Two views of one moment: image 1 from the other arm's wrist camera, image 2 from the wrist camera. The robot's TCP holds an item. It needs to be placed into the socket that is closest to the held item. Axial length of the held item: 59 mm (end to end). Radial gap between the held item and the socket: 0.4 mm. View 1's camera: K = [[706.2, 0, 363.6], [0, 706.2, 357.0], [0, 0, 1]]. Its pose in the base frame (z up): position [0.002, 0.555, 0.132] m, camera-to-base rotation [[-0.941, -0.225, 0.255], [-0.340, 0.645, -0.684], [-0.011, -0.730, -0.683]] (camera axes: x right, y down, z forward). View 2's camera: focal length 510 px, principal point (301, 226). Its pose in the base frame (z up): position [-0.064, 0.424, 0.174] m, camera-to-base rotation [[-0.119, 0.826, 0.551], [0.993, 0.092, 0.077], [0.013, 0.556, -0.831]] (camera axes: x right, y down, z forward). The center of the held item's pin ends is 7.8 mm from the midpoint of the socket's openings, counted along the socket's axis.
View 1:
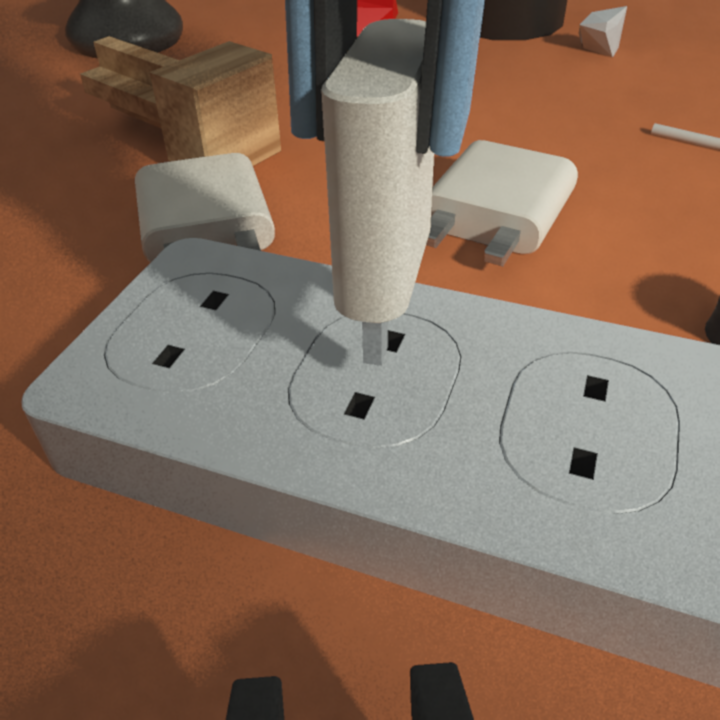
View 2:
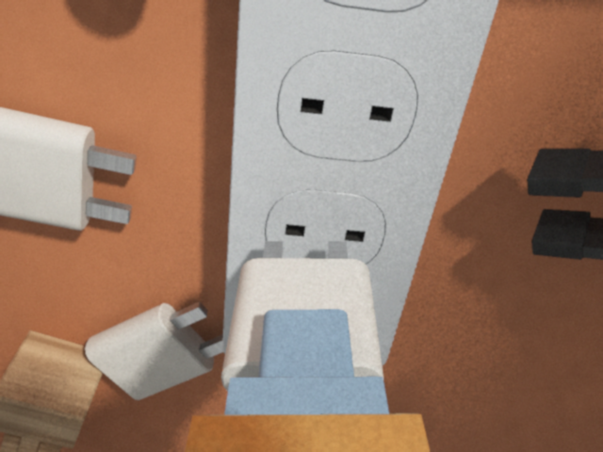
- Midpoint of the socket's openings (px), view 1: (376, 371)
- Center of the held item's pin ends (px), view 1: (385, 325)
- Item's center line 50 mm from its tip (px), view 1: (385, 105)
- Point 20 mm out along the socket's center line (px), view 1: (376, 302)
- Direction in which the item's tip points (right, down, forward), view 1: [0.02, 0.76, 0.66]
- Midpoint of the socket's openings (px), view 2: (325, 233)
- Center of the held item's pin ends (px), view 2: (305, 244)
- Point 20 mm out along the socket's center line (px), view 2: (328, 267)
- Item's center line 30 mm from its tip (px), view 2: (304, 304)
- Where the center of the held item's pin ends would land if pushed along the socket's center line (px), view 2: (305, 232)
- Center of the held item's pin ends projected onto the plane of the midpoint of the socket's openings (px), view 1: (385, 350)
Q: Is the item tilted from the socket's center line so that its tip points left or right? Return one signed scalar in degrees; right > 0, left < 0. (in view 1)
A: 0
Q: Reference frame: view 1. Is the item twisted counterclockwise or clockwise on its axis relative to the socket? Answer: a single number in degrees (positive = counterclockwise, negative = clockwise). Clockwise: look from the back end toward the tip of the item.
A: 7
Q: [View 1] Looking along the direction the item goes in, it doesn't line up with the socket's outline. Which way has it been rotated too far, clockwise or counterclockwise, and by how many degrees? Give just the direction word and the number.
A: counterclockwise 7
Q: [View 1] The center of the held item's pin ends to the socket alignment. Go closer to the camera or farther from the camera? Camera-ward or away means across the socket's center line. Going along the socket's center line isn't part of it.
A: Closer
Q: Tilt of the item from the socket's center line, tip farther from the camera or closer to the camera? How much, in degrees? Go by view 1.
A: Closer, 2°
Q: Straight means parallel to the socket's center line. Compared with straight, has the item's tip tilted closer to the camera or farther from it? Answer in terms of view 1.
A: Closer to the camera.
